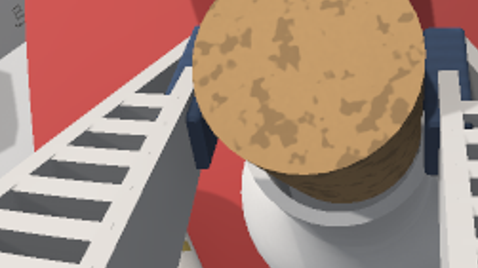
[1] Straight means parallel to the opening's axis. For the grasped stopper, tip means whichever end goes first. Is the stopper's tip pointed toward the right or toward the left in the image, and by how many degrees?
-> Toward the right, 3°
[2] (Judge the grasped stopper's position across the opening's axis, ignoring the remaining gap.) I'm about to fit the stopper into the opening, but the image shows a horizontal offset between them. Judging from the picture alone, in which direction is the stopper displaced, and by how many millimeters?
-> Right, 1.2 mm.
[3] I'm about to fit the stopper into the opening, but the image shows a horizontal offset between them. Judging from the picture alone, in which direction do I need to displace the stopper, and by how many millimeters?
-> Left, 1.2 mm.
